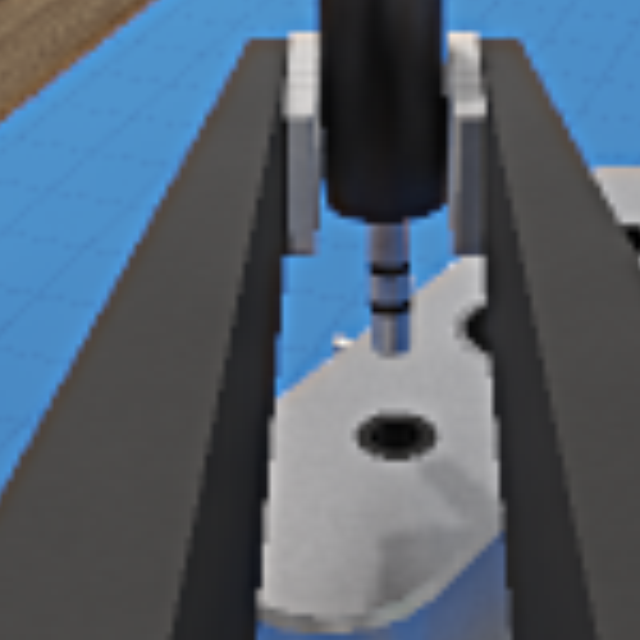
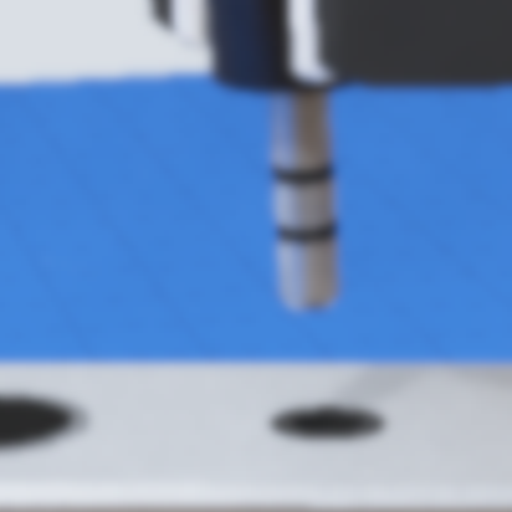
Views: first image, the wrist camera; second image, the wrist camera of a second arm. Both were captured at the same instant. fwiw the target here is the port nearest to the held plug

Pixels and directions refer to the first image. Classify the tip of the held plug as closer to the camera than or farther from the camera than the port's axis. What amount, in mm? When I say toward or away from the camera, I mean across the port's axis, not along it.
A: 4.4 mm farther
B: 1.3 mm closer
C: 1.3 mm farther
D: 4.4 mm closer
C
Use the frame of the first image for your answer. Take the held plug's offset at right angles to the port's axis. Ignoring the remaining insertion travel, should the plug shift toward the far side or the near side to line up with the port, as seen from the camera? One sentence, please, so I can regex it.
It should shift toward the near side.
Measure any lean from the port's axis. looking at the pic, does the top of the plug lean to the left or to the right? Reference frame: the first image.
left
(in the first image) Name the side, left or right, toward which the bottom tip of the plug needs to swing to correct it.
left
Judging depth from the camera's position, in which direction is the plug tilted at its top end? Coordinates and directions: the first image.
Away from the camera's position
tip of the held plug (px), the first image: (392, 351)
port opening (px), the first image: (396, 436)
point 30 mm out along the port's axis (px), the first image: (397, 114)
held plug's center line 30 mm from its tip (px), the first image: (380, 9)
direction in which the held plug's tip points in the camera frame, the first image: [0.03, 0.94, 0.35]
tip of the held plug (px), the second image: (310, 303)
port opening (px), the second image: (327, 423)
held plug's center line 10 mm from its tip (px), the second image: (301, 138)
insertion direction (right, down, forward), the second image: [0.03, 0.98, 0.19]
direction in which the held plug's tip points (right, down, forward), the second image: [0.07, 0.97, 0.25]
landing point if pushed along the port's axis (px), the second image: (312, 428)
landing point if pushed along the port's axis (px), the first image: (392, 426)
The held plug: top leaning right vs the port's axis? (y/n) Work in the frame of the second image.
no
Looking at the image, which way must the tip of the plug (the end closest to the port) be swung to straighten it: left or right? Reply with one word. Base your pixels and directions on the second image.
left
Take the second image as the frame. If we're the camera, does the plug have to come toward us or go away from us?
away from us
